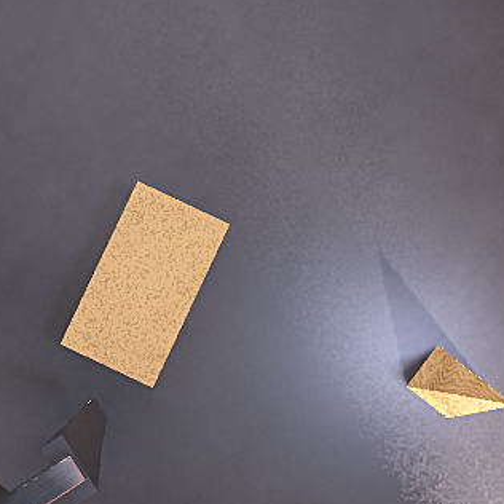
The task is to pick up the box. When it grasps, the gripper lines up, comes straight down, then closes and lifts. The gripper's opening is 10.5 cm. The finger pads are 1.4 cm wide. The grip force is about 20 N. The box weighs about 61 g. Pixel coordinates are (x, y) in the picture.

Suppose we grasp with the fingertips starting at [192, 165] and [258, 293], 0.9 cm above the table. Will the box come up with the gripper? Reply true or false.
false
